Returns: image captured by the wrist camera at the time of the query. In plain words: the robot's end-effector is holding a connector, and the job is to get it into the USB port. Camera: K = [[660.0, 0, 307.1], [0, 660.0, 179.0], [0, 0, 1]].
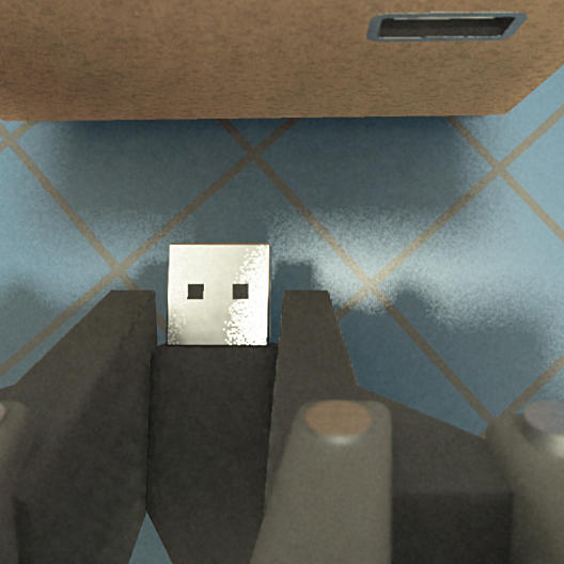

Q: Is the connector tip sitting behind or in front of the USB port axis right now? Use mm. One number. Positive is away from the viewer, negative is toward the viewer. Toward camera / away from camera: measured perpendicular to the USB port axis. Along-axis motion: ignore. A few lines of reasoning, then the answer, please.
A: Tip at (221, 244), USB port at (444, 27)
Gap along the axis ≈ 19.1 mm
Pushed straight in, it lands at (222, 92)
Its miss has a component of 59.7 px away from the viewer
Scale that way ≈ 2.97 px/mm
Offset = 59.7 / 2.97 = 20.1 mm
Answer: 20.1
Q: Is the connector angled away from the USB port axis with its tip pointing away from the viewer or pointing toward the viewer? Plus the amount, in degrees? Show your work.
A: Tip at (221, 244)
30 mm back along its center line: (216, 505)
If it were straight, that would be at (219, 506)
The difference has a component of 0.1 px away from the viewer
At about 3.18 px/mm, that's 0.1 / 3.18 = 0.0 mm
Its back end leans asin(0.0 / 30) = 0° that way
Answer: 0°
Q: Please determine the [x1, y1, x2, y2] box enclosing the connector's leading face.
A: [168, 242, 271, 245]
